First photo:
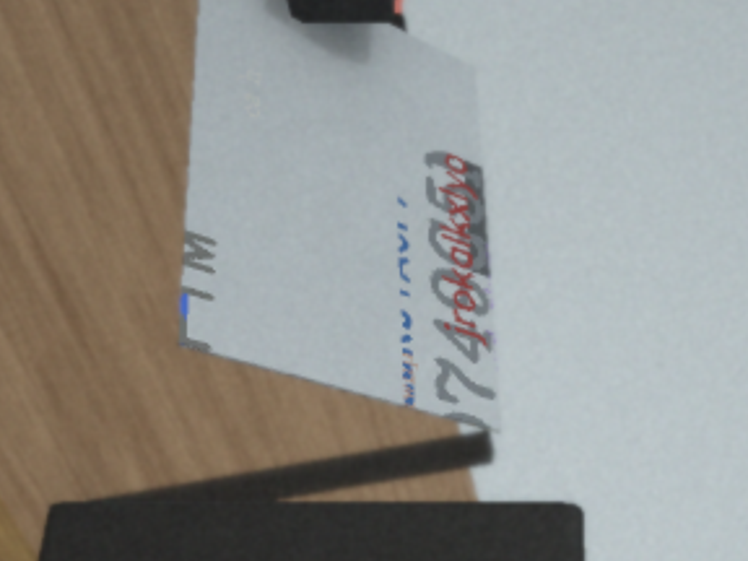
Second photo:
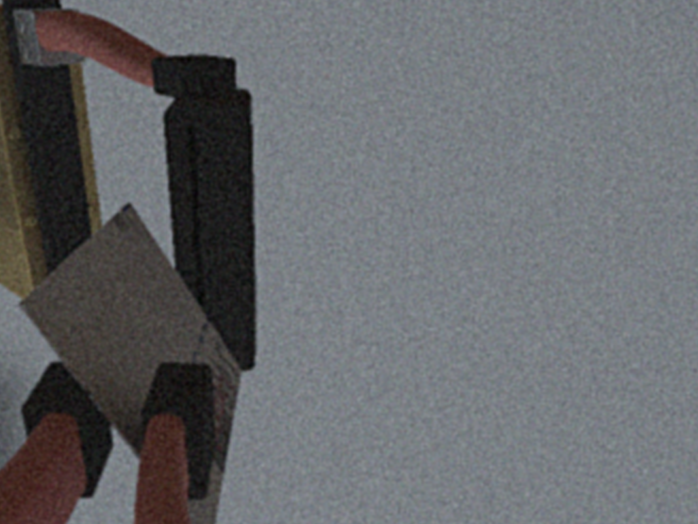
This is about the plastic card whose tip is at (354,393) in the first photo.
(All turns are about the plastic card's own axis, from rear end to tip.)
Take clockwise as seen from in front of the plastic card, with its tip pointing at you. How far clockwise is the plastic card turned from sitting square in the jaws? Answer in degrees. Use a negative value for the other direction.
+31.4
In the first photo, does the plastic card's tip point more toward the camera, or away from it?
Toward
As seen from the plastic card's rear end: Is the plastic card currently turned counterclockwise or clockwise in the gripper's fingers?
Counterclockwise
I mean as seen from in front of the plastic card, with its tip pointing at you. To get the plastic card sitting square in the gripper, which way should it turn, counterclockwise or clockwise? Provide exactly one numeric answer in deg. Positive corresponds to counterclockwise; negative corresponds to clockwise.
+31.4
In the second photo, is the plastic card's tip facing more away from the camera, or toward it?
Away
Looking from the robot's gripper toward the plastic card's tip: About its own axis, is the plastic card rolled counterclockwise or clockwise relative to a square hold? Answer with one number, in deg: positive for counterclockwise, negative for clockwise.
+31.4
